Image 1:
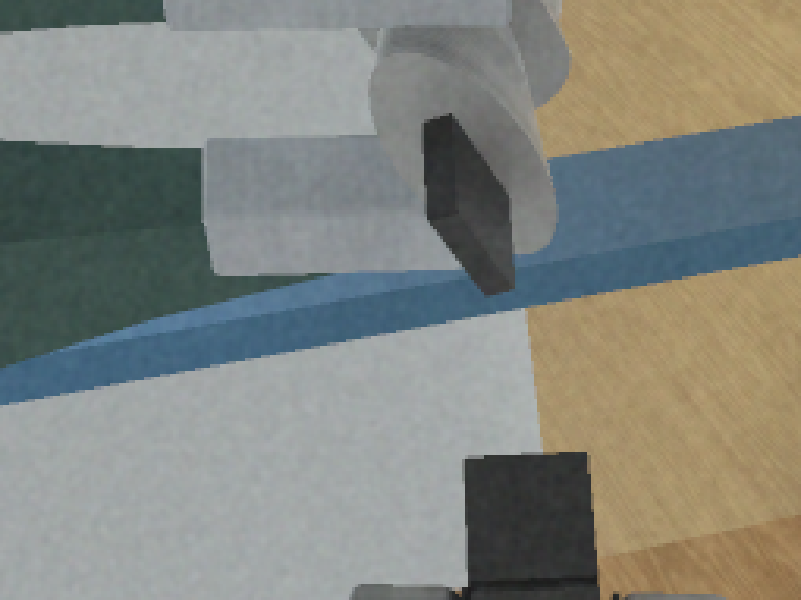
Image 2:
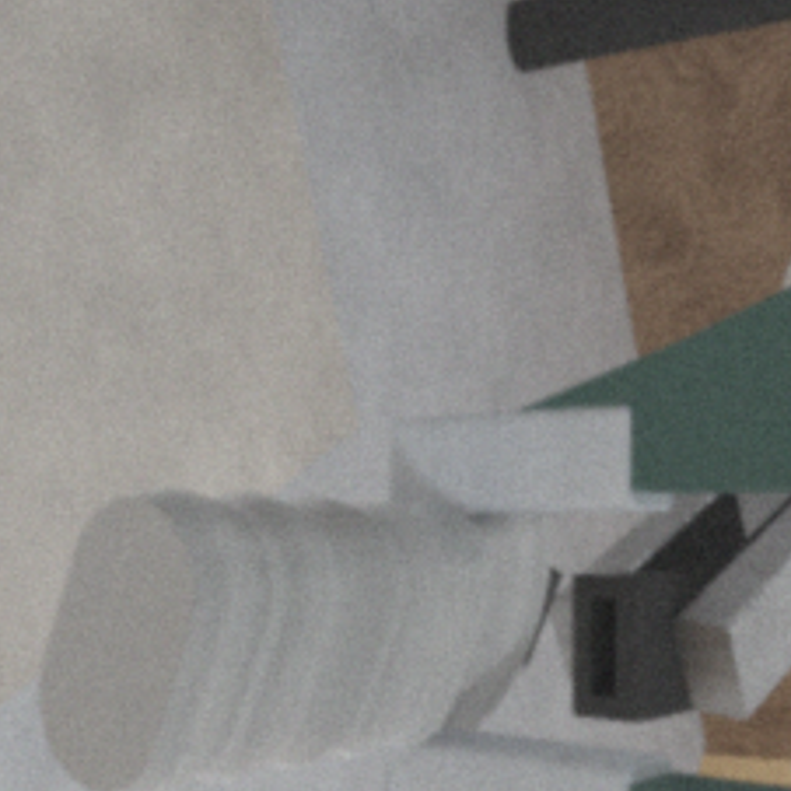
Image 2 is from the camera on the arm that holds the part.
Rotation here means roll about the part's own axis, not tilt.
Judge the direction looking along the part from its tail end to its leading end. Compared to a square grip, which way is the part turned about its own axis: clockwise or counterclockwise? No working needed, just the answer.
Clockwise

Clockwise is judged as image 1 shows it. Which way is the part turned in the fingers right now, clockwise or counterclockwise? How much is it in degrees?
23.0° counterclockwise
